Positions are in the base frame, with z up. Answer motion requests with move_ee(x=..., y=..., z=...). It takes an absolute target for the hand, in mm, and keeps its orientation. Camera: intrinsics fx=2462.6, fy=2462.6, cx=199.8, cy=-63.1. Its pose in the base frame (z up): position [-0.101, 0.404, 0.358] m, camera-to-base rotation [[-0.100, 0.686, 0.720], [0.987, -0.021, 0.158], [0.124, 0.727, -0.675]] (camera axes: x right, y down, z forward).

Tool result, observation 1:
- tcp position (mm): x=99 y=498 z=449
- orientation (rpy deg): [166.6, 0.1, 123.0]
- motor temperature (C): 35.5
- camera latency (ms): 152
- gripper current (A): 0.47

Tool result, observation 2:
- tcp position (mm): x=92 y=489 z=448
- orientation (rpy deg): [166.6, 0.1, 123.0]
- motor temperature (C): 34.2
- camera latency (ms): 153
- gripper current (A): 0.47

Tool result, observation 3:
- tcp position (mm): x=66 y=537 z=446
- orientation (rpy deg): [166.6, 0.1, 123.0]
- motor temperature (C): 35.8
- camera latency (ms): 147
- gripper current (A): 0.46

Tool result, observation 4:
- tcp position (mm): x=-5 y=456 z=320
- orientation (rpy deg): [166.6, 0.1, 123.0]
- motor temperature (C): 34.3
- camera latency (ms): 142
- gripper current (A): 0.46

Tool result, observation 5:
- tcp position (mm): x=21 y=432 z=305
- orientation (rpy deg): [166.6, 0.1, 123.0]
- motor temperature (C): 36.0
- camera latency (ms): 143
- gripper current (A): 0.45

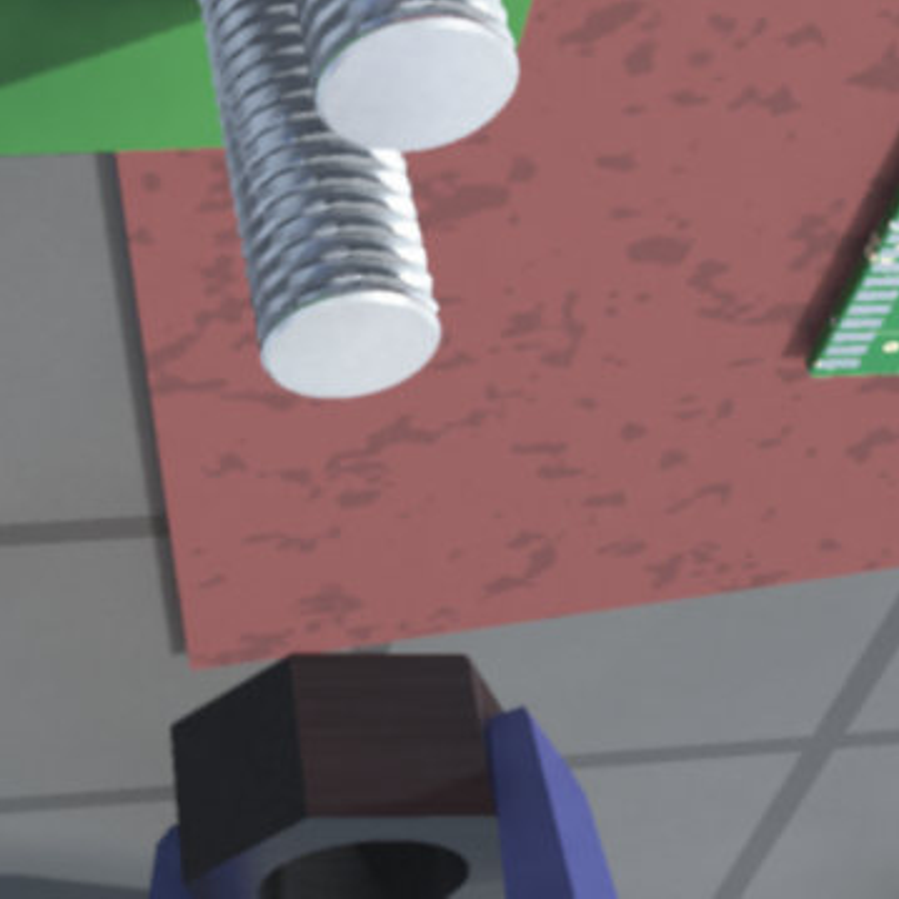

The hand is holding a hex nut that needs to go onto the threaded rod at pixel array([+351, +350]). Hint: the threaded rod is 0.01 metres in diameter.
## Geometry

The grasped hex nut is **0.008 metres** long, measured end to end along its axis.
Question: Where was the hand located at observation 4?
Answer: x=-5 y=456 z=320

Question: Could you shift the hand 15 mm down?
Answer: move_ee(x=21, y=432, z=290)

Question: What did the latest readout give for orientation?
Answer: [166.6, 0.1, 123.0]

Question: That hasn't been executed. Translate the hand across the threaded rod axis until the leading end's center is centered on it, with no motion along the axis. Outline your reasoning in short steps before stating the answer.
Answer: Now at x=21 y=432 z=305
Move by x=-12 y=1 z=0
x: 21 - 12 = 9
y: 432 + 1 = 433
z: 305 + 0 = 305
Answer: move_ee(x=9, y=433, z=305)
